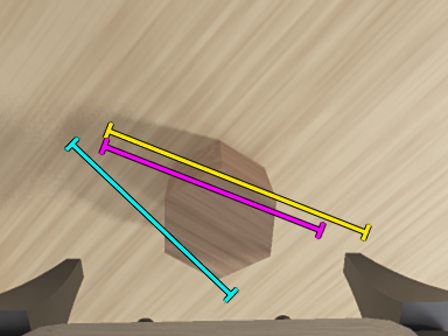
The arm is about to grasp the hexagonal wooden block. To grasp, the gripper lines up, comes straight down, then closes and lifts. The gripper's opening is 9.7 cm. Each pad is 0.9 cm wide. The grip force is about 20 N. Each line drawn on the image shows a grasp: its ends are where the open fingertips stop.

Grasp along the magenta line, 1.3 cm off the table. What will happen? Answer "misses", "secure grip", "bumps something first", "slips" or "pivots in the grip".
secure grip
